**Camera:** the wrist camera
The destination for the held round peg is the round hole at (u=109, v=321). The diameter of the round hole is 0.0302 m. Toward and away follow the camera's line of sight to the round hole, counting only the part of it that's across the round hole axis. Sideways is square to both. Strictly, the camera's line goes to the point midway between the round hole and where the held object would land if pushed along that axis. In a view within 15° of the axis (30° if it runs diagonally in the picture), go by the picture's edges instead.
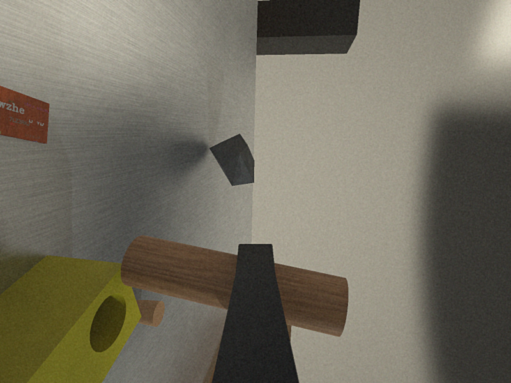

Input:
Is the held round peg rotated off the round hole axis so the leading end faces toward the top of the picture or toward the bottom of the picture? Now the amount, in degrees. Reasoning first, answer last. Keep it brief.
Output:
Leading end at (136, 259)
50 mm back along its center line: (218, 278)
If it were straight, that would be at (219, 268)
The difference has a component of 9.2 px toward the bottom of the picture
At about 1.86 px/mm, that's 9.2 / 1.86 = 4.9 mm
Its rear end leans asin(4.9 / 50) = 6° that way, so its leading end points toward the top of the picture
So: Up, 6°

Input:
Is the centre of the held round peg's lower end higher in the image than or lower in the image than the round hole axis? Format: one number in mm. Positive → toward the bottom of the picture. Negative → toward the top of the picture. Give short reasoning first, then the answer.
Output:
Leading end at (136, 259), round hole at (109, 321)
Gap along the axis ≈ 8.4 mm
Pushed straight in, it lands at (123, 258)
Its miss has a component of 65.1 px toward the top of the picture
Scale that way ≈ 1.9 px/mm
Offset = 65.1 / 1.9 = 34.3 mm
So: -34.3

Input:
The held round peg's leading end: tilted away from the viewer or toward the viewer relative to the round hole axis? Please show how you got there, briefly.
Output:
If it were straight, the held round peg would be seen about 60° from end-on
It's seen about 63° from end-on
Its rear end leans 63 - 60 = 3° away from the viewer, so its leading end points toward the viewer
So: Toward
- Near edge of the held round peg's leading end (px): (124, 255)
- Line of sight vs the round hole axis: 58°
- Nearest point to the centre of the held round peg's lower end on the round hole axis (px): (123, 323)
